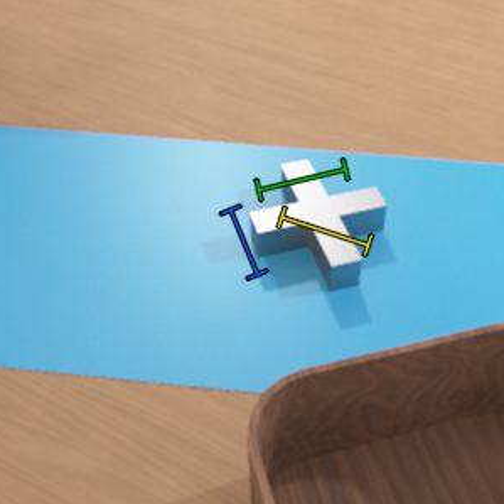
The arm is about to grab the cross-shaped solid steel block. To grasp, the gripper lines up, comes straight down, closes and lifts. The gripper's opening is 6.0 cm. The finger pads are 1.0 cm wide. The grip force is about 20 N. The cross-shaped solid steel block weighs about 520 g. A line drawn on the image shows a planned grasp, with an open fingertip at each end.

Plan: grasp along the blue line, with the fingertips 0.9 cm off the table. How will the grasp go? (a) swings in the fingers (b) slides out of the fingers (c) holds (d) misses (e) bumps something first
d
